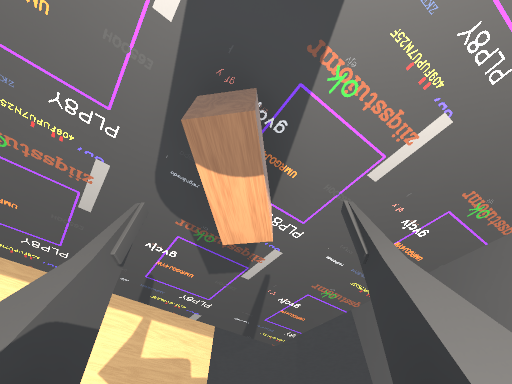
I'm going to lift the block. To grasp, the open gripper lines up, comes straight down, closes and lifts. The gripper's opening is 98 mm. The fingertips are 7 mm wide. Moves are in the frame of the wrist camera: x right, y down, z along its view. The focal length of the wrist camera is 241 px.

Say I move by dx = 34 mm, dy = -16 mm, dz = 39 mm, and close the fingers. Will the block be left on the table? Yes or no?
Yes
